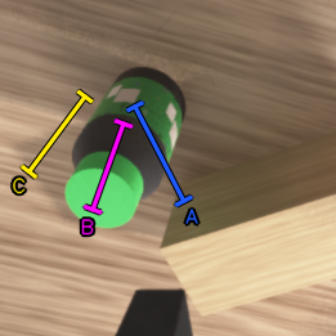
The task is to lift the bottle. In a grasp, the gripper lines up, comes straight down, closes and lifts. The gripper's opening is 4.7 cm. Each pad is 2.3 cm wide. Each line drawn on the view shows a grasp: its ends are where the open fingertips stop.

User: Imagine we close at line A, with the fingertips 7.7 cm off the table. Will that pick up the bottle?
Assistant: No
